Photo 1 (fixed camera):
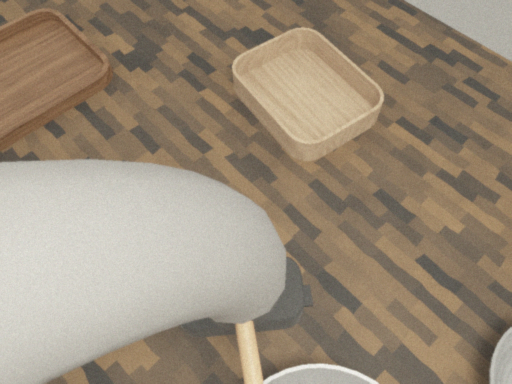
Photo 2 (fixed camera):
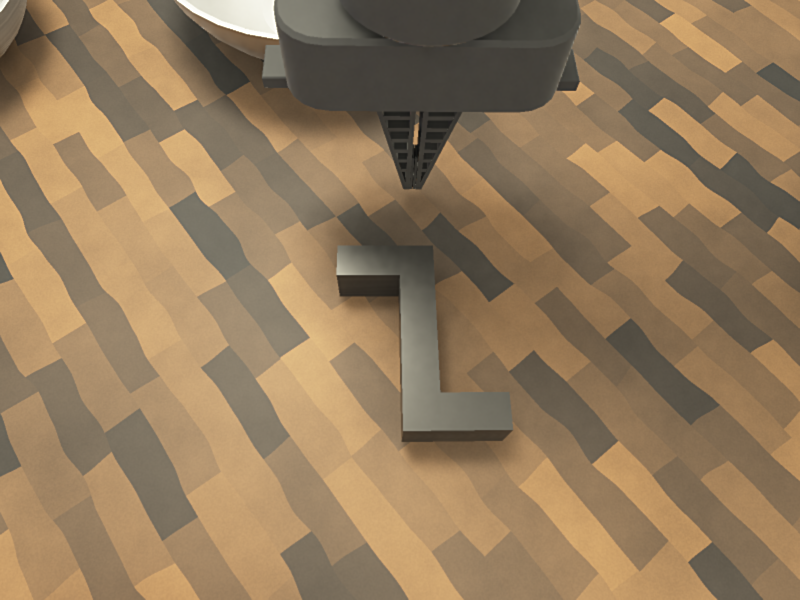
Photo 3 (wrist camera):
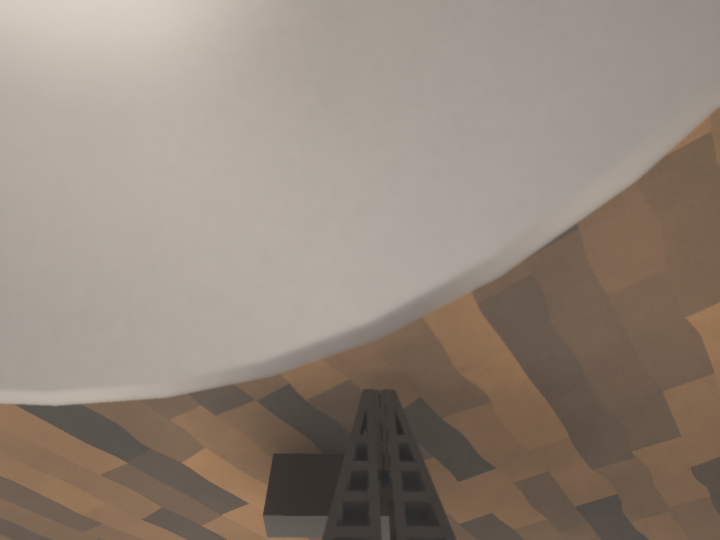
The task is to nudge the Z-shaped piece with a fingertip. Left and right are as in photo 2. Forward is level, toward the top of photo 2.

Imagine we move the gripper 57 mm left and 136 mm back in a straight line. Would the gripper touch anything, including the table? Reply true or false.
true
